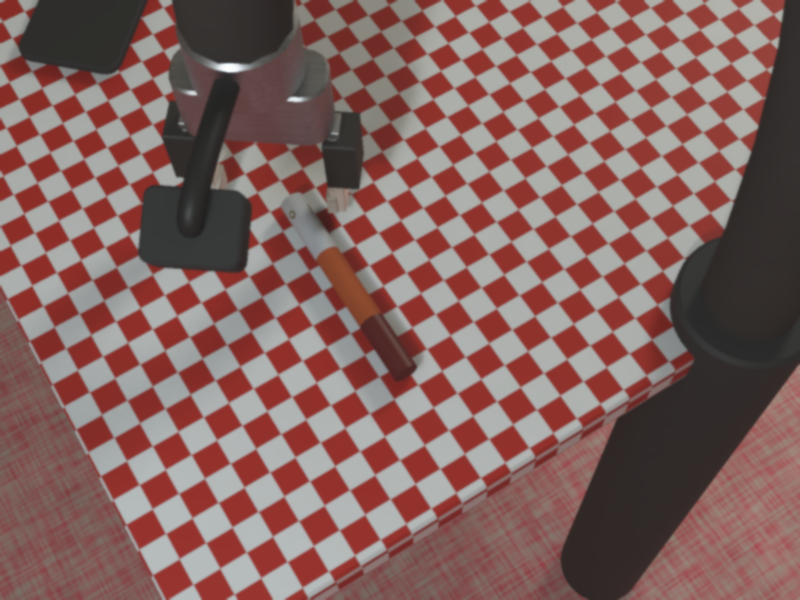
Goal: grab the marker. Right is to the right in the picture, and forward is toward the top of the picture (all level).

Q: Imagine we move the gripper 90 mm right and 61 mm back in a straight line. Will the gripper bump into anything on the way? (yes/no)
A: yes
